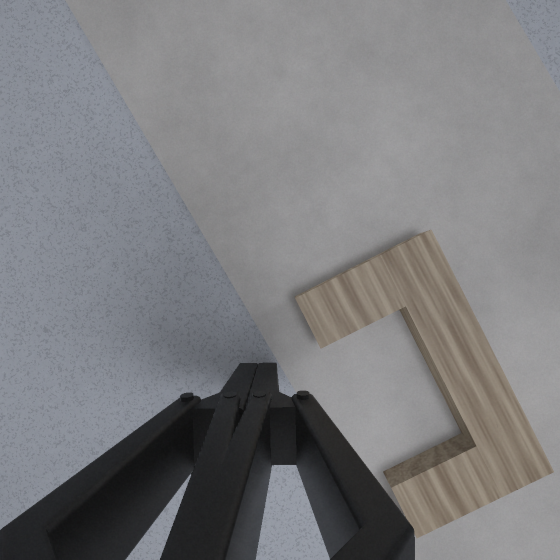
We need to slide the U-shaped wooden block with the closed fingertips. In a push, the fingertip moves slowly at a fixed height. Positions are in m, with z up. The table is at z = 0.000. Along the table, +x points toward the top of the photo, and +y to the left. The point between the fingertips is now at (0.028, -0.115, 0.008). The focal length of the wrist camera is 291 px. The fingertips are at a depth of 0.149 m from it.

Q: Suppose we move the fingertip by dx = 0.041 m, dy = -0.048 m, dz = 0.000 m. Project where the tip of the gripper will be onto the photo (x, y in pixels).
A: (351, 301)

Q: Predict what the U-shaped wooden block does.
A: It slides, and turns clockwise by about 20° (seen from above).

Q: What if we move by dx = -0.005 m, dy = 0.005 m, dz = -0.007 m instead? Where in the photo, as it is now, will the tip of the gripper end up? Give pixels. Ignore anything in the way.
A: (249, 387)

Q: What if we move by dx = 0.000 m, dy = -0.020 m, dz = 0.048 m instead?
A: (304, 430)

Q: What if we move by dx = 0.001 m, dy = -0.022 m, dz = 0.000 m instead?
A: (302, 379)

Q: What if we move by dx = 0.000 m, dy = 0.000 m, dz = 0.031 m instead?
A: (251, 409)

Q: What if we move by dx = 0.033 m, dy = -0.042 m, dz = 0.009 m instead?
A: (344, 321)
